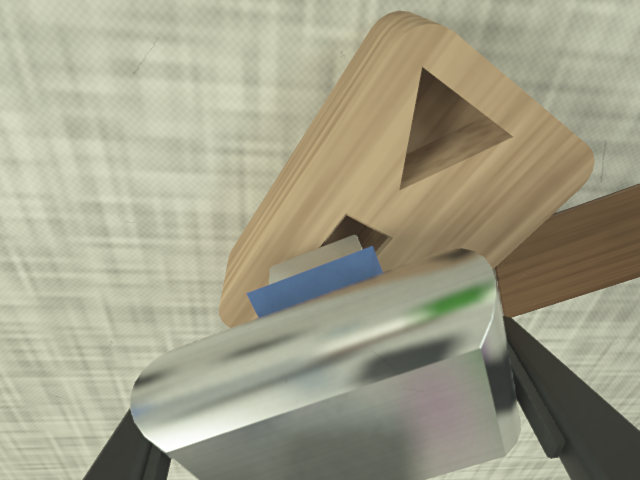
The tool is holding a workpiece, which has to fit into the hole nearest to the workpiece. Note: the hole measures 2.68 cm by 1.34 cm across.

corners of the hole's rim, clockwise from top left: (346, 216), (389, 239), (331, 305), (291, 288)
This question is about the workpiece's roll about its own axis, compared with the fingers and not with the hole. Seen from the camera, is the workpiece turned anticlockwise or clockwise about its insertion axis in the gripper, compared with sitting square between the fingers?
Anticlockwise
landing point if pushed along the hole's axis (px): (318, 258)
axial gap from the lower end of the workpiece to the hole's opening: 2.5 mm
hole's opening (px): (338, 264)
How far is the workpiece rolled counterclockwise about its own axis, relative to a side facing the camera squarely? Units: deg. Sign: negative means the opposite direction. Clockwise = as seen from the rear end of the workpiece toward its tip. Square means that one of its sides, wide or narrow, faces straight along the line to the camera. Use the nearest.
14
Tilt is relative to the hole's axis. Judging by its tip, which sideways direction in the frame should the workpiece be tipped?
Right
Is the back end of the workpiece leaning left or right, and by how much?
Right, 2°
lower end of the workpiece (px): (319, 264)
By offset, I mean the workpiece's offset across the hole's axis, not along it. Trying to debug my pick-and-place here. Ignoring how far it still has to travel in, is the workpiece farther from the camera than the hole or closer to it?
Closer
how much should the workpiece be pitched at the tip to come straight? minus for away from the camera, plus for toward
+2°
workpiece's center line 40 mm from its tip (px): (341, 399)
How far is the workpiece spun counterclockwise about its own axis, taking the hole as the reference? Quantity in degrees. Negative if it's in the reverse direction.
-36
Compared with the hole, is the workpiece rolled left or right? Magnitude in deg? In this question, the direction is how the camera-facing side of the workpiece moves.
right, 36°
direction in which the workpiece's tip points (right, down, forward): [-0.10, -0.55, 0.83]
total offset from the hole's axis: 5.7 mm
